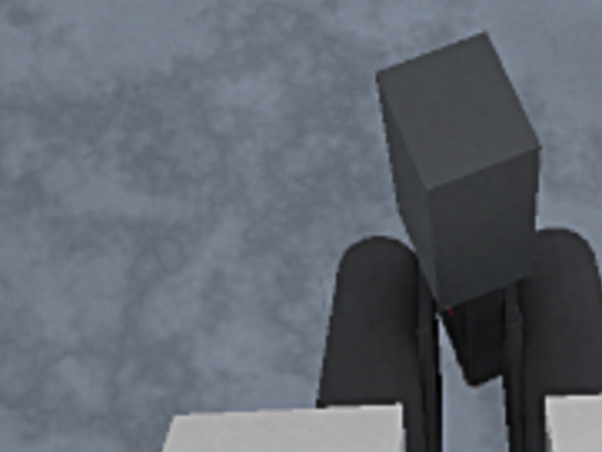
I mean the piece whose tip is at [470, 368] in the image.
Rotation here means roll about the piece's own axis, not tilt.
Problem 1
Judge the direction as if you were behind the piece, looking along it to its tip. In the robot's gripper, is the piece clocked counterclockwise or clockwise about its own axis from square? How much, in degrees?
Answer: 20 deg counterclockwise

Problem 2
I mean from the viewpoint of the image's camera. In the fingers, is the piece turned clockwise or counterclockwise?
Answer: Counterclockwise

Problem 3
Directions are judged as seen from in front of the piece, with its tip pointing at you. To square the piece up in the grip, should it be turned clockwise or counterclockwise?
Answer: Counterclockwise

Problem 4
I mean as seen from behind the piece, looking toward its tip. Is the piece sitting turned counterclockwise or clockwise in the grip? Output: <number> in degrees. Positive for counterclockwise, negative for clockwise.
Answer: 20
